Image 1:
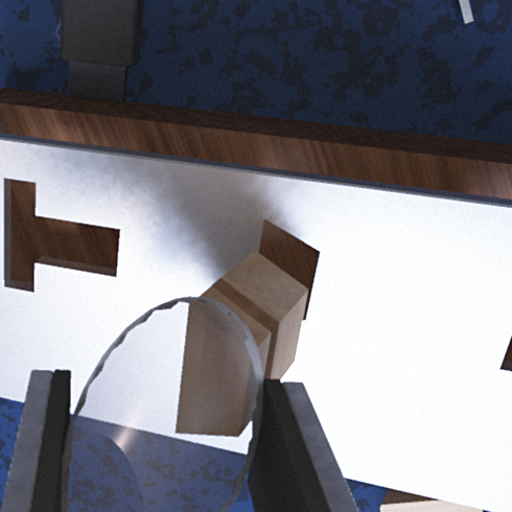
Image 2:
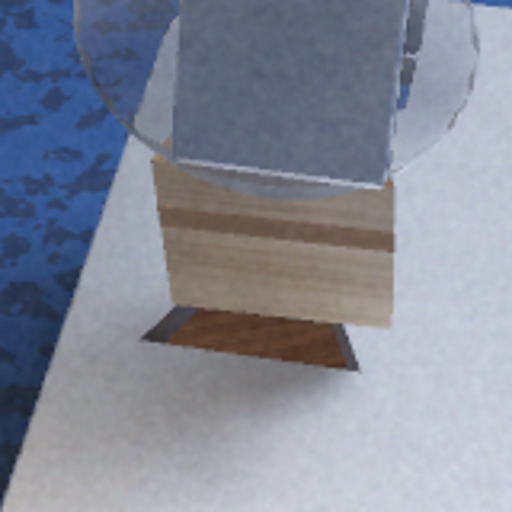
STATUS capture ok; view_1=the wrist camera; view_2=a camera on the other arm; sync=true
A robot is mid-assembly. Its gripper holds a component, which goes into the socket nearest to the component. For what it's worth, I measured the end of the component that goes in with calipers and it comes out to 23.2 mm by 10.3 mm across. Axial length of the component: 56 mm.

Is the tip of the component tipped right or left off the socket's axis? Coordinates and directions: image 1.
right
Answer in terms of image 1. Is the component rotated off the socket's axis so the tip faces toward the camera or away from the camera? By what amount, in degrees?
away, 3 degrees
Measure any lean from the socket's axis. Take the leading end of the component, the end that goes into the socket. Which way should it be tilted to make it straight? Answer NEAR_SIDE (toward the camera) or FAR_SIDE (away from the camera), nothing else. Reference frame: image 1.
NEAR_SIDE
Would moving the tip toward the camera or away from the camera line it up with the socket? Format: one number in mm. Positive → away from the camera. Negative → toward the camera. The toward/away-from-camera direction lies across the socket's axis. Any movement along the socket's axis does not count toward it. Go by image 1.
-3
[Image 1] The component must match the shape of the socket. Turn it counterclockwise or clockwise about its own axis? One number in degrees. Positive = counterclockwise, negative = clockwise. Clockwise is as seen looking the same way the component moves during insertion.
-1
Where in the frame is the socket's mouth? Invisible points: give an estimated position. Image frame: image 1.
(283, 281)
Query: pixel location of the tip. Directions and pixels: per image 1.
(275, 315)
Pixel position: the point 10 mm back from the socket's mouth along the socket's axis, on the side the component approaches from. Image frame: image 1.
(282, 306)
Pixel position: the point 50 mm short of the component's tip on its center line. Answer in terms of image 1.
(128, 476)
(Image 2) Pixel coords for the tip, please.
(289, 276)
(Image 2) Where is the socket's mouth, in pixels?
(259, 322)
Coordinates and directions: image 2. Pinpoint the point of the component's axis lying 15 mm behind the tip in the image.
(284, 196)
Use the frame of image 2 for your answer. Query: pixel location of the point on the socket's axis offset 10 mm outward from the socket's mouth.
(261, 249)
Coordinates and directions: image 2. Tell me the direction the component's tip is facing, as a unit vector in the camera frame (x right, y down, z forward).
[0.05, 0.34, 0.94]
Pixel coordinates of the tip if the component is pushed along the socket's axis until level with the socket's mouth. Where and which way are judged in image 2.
(286, 331)
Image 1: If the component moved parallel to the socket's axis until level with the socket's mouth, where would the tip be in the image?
(276, 295)
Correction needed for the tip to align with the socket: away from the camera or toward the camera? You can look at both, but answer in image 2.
away
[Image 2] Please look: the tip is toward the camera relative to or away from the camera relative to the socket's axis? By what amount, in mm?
toward, 1 mm
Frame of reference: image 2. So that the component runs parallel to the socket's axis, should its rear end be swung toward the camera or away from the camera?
away
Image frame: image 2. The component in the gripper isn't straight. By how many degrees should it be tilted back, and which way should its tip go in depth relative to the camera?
18°, tip toward the camera
